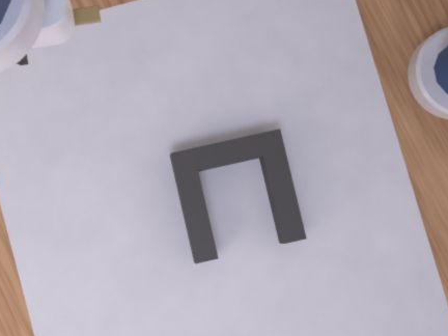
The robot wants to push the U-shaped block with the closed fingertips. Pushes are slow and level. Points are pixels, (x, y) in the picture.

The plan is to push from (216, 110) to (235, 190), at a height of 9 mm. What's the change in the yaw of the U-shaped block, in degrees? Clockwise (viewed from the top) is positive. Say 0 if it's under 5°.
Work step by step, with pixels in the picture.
In the picture, it goes mostly down.
The center of mass is at (234, 186).
The push's line passes through the center of mass.
Pushing down, through the center of mass, slides it with almost no turn.
Answer: 0
